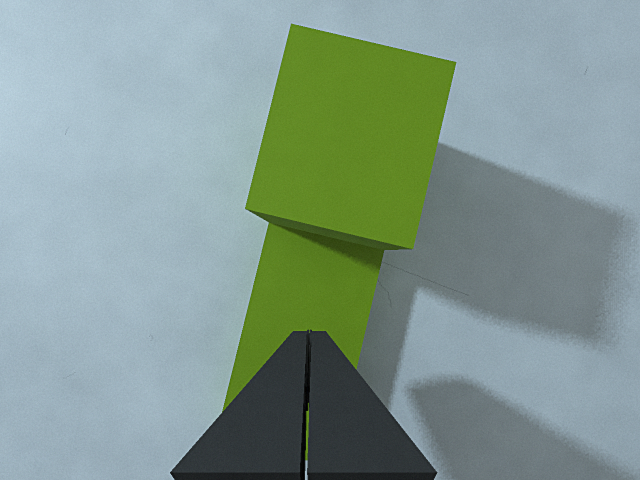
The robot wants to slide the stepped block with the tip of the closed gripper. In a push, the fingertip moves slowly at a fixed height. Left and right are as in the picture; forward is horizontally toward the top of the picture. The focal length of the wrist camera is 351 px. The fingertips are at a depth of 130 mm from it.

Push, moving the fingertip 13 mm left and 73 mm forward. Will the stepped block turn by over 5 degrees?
Yes
